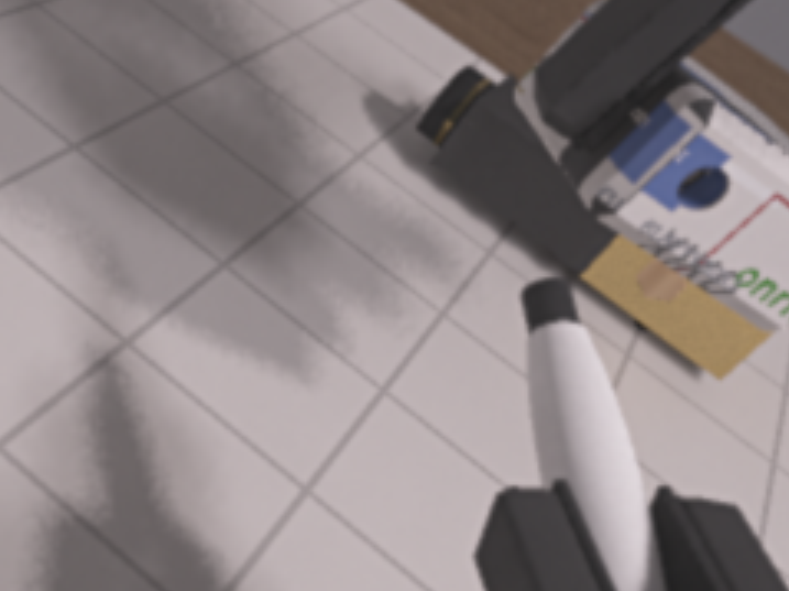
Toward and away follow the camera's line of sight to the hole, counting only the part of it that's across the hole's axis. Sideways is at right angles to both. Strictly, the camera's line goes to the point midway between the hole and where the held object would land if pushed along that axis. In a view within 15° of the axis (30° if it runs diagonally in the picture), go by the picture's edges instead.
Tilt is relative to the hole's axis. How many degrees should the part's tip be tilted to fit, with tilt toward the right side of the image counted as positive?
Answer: -14°
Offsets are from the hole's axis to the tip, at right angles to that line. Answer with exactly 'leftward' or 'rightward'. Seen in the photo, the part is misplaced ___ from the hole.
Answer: leftward
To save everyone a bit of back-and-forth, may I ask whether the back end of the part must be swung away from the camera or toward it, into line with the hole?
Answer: Toward
